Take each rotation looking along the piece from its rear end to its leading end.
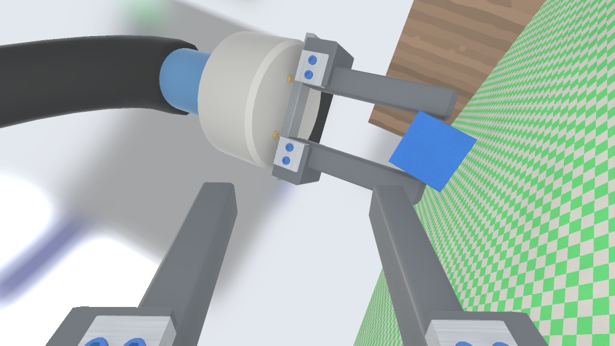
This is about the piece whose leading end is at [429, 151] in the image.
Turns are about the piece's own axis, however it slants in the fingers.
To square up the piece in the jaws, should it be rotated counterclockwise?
No
